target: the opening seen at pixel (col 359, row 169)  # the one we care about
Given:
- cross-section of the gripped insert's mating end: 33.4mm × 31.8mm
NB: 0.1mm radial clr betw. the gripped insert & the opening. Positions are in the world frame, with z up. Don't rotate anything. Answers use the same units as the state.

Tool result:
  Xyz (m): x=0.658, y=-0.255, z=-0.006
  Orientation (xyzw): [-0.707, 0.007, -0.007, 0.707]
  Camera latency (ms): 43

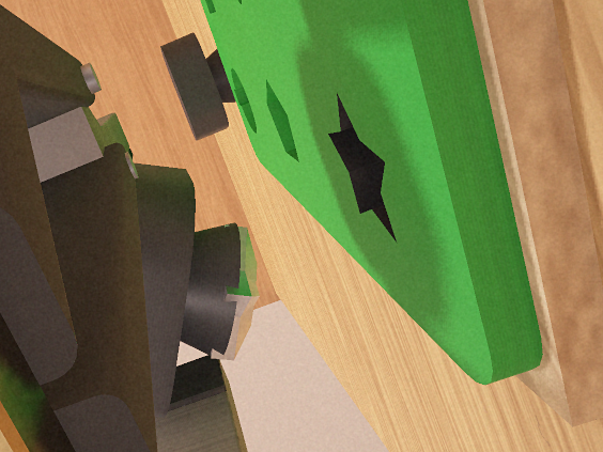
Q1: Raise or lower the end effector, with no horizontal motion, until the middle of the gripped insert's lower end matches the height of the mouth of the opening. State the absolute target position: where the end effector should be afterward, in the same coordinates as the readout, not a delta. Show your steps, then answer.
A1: Now at x=0.658, y=-0.255, z=-0.006
Move by x=0.000, y=0.000, z=-0.031
x: 0.658 + 0.000 = 0.658
y: -0.255 + 0.000 = -0.255
z: -0.006 - 0.031 = -0.037
Final answer: x=0.658, y=-0.255, z=-0.037

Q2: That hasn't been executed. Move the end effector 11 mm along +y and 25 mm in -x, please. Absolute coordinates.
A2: x=0.633, y=-0.244, z=-0.006

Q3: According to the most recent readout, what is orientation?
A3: [-0.707, 0.007, -0.007, 0.707]
